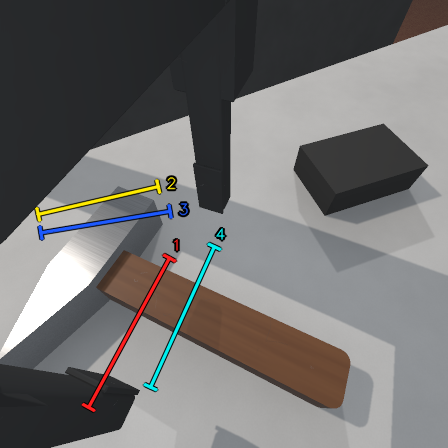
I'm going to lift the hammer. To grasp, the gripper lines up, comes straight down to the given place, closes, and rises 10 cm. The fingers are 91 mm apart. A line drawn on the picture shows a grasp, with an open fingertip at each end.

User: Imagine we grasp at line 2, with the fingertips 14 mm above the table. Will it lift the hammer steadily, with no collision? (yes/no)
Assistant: no
